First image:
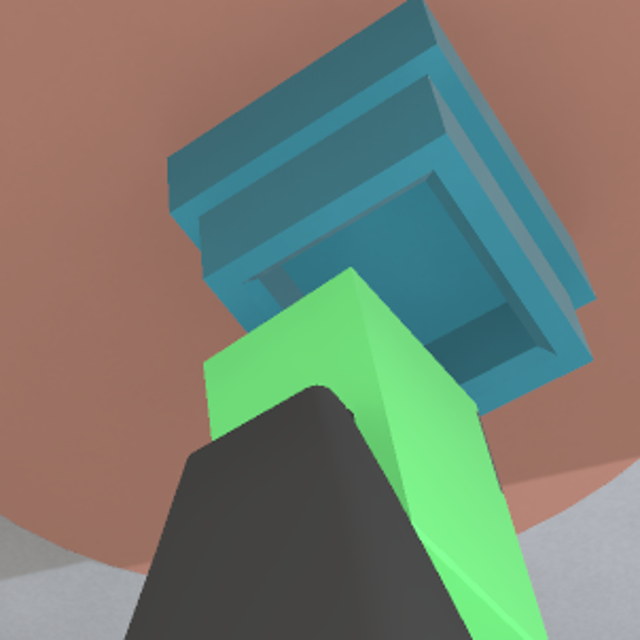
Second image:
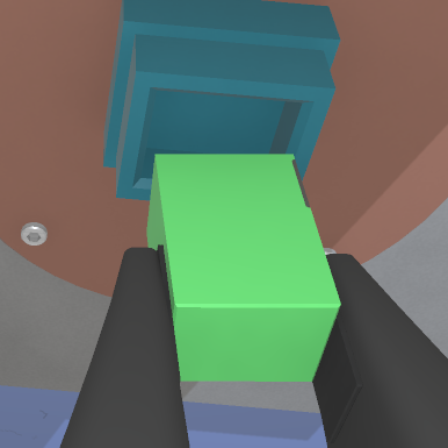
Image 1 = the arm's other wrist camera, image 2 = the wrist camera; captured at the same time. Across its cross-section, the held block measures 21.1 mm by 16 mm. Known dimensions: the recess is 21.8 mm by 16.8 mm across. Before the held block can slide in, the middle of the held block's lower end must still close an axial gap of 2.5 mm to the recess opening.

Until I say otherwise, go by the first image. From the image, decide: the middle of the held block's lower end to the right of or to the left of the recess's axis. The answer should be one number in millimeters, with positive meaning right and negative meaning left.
-6.4
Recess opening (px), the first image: (401, 320)
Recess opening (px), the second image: (218, 146)
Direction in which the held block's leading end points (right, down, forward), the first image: [0.01, -0.72, 0.70]

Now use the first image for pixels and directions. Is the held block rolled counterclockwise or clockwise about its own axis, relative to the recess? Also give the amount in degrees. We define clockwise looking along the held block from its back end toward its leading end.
4 deg counterclockwise
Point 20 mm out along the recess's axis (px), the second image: (230, 234)
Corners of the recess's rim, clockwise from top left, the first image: (259, 286), (427, 187), (539, 353), (378, 435)
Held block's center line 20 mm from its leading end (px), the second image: (235, 284)

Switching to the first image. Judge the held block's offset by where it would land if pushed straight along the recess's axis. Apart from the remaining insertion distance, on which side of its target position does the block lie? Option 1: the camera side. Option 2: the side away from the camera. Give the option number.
2

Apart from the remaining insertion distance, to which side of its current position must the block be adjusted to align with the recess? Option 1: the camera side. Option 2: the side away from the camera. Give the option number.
1
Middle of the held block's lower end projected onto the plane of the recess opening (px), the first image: (337, 364)

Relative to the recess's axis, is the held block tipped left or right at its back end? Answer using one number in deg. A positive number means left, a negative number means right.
-1
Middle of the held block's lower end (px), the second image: (216, 193)
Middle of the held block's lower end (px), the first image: (340, 381)

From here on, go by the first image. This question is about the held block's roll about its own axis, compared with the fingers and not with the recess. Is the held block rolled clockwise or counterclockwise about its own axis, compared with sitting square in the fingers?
Counterclockwise
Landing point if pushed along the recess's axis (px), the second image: (215, 183)
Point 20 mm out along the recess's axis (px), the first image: (435, 464)
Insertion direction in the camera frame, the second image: [0.06, -0.72, 0.69]

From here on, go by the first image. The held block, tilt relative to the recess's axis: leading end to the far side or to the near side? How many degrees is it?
3 deg to the near side

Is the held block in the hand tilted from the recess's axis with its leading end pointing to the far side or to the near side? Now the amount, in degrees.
3 deg to the near side

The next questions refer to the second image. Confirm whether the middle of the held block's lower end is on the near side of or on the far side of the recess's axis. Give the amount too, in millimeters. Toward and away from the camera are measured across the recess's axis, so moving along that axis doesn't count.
7.2 mm to the far side

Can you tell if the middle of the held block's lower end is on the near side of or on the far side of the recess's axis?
Far side

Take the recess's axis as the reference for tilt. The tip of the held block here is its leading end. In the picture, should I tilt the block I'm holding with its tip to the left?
No

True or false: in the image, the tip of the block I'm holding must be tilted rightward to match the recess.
True
